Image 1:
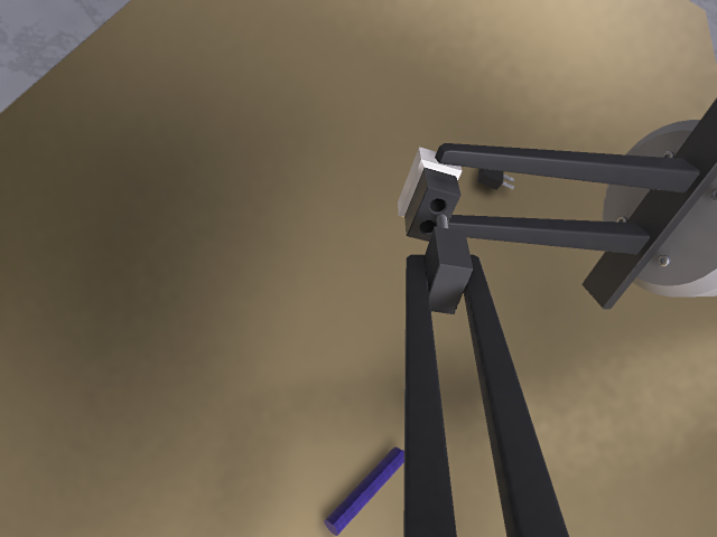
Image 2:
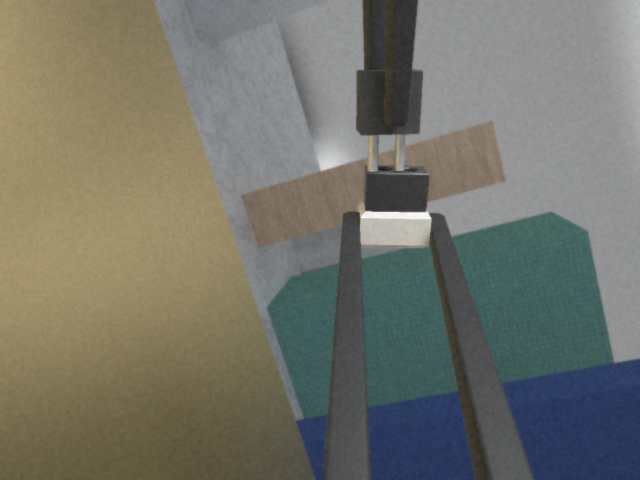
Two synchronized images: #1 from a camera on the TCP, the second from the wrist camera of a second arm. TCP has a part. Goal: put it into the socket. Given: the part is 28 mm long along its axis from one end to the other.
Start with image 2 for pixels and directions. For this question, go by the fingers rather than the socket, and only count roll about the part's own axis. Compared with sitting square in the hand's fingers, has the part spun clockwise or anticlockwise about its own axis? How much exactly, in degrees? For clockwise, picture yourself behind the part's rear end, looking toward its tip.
clockwise, 11 degrees

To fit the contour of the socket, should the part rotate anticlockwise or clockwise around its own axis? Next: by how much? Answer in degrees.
clockwise, 6 degrees

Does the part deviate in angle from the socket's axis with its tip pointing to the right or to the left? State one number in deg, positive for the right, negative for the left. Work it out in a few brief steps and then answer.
Tip at (385, 170)
10 mm back along its center line: (387, 136)
If it were straight, that would be at (387, 136)
The difference has a component of 0.9 px to the left
At about 3.43 px/mm, that's 0.9 / 3.43 = 0.3 mm
Its rear end leans asin(0.3 / 10) = 2° that way, so its tip points to the right
=> 2

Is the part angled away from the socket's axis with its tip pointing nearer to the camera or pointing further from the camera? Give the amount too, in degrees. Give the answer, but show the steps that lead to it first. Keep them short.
If it were straight, the part would be seen about 77° from end-on
It's seen about 77° from end-on
Its rear end leans 77 - 77 = 0°
=> 0 degrees

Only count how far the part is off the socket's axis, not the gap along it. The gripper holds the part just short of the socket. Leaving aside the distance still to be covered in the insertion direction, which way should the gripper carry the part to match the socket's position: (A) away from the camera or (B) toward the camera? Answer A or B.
A

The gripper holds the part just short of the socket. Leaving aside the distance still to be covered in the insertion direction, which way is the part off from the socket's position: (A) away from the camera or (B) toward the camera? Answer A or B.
B

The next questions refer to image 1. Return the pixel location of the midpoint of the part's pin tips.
(438, 229)

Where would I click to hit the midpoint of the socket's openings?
(433, 217)

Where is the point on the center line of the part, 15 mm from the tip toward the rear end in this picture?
(442, 259)

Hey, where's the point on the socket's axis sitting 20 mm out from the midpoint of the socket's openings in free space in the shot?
(439, 256)

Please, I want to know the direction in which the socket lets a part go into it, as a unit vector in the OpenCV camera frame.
[0.01, -0.62, 0.78]

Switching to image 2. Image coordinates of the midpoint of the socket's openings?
(396, 169)

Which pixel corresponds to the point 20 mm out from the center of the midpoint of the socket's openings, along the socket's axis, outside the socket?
(401, 101)

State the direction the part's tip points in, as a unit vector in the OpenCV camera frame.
[0.01, 0.93, 0.38]

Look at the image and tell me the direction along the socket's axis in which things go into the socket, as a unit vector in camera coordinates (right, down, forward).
[-0.01, 0.93, 0.37]

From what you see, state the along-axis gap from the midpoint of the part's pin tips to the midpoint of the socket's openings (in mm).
0.3 mm

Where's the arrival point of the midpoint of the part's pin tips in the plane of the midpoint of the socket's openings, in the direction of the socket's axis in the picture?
(385, 171)

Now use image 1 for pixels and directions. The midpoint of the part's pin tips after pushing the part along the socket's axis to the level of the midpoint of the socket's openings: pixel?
(437, 228)

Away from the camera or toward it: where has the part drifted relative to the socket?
Away from it

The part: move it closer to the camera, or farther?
Closer
